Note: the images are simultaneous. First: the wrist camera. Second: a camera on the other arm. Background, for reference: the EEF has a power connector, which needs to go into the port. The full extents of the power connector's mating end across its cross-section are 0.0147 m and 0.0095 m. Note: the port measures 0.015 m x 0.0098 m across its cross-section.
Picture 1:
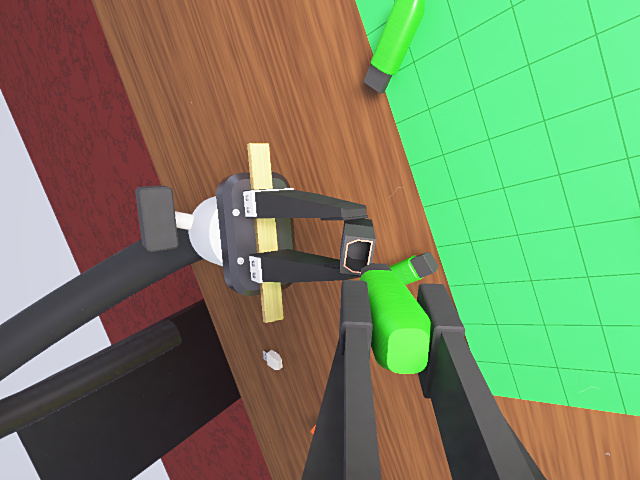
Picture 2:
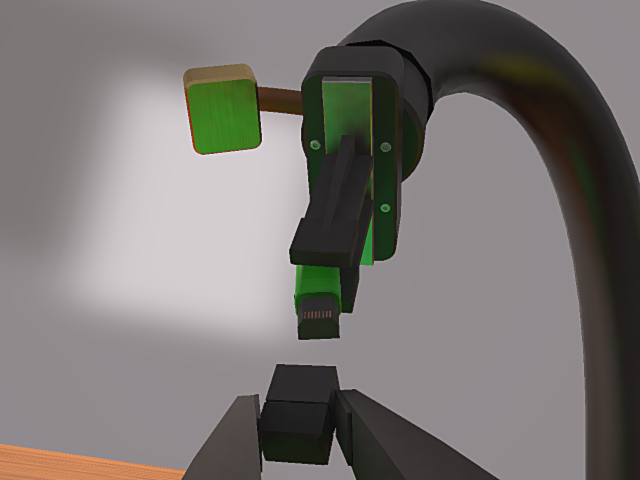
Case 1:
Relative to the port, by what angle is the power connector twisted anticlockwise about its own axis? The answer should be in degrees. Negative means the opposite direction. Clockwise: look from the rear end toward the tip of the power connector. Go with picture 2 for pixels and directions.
5
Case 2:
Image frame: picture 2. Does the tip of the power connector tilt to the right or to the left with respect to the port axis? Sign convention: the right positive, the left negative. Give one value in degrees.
10
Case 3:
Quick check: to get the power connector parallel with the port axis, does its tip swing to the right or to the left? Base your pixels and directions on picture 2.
left
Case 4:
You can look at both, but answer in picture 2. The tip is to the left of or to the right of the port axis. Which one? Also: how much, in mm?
left, 1 mm
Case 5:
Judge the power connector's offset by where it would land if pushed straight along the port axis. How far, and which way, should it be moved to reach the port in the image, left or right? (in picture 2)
1 mm right
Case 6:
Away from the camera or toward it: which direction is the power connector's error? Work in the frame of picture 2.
Away from the camera.
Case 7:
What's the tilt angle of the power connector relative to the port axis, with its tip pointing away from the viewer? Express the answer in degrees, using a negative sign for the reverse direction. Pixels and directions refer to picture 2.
-7
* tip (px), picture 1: (372, 281)
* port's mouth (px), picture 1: (357, 256)
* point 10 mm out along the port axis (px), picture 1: (358, 266)
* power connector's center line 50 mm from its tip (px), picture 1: (403, 342)
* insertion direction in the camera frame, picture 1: [0.05, -0.39, 0.92]
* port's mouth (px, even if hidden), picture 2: (309, 380)
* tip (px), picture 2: (318, 329)
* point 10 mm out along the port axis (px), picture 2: (315, 356)
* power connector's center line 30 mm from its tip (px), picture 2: (317, 279)
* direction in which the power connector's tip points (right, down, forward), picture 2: [0.01, 0.52, -0.85]
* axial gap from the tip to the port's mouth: 27 mm
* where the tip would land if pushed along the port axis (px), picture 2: (302, 389)
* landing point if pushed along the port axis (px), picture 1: (368, 251)
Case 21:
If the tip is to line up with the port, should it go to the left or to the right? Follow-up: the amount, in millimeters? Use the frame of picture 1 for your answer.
left, 5 mm
